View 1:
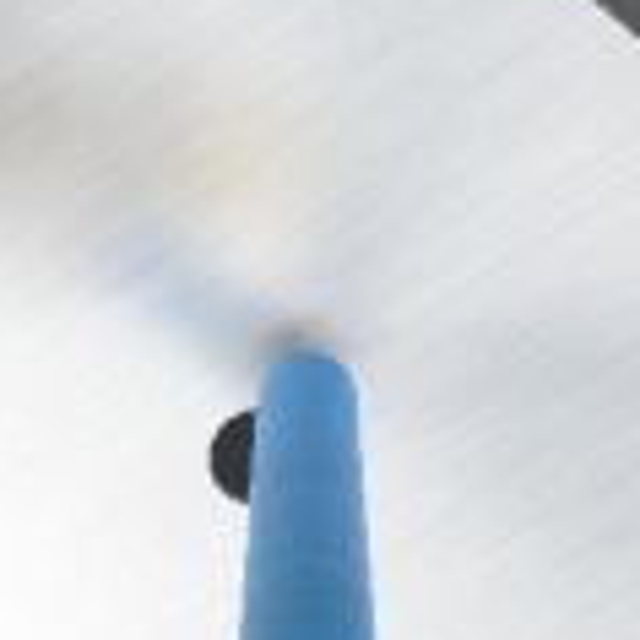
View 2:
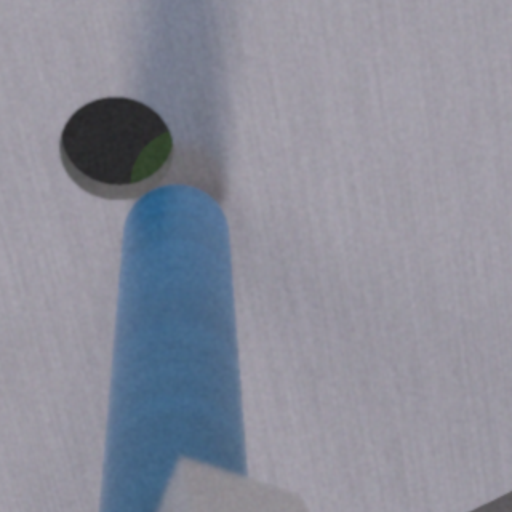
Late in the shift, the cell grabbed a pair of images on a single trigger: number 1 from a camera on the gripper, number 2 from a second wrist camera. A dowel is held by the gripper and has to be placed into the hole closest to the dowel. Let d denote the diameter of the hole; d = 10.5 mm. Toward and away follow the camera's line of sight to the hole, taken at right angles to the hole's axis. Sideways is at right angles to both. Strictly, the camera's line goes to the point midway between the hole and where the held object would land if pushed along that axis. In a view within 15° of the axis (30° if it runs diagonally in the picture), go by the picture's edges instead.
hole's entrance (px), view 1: [260, 457]
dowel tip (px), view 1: [307, 400]
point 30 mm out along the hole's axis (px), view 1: [308, 567]
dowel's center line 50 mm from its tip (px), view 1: [307, 632]
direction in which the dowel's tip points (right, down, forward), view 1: [0.00, -0.40, 0.92]
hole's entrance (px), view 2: [116, 149]
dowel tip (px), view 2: [176, 235]
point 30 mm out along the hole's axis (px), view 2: [102, 318]
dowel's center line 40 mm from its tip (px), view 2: [175, 417]
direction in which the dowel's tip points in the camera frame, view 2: [0.00, -0.40, 0.92]
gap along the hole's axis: 0.0050 m
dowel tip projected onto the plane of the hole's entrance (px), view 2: [176, 209]
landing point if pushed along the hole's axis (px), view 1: [299, 386]
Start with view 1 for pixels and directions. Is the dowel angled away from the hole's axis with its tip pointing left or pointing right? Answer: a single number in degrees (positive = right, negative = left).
10
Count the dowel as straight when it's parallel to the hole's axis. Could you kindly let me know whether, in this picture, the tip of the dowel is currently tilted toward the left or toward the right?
The tip is tilted toward the right.
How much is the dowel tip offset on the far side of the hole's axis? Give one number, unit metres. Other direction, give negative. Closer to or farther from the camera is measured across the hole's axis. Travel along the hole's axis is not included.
-0.0049
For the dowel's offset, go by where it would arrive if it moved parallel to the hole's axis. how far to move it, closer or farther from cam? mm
farther, 4.9 mm
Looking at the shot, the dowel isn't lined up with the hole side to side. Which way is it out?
Right
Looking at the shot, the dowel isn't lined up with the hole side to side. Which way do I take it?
Left
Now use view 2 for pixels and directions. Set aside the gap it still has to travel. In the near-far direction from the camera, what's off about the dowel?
It's too far from the camera.
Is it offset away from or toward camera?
Away
